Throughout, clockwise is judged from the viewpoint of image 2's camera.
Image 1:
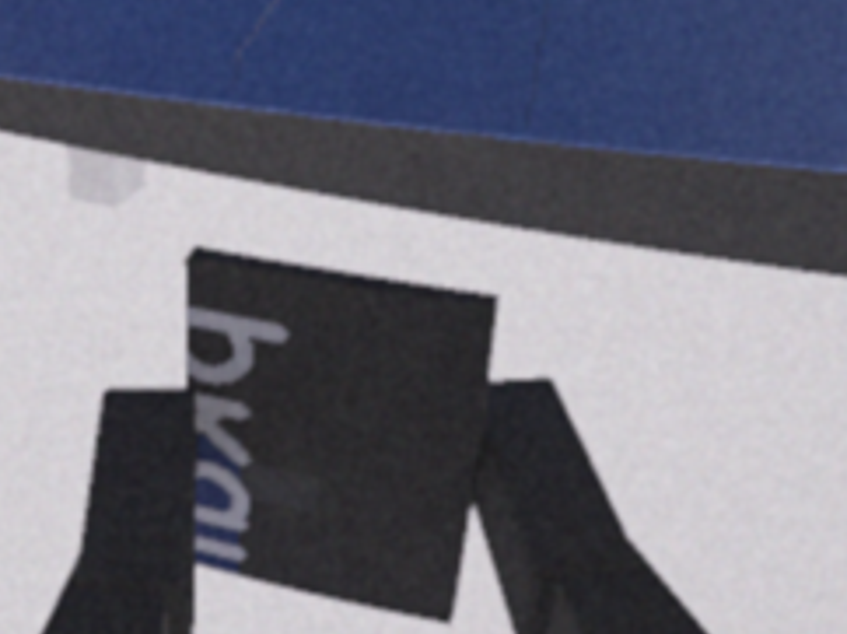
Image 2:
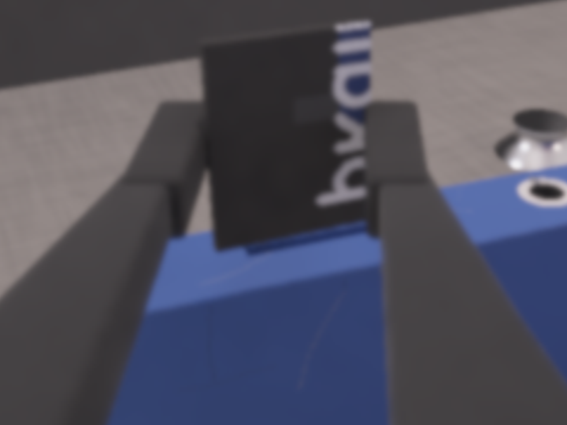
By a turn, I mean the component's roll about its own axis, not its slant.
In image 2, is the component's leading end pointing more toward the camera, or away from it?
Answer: Away

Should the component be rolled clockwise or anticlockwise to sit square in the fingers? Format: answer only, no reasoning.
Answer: Clockwise
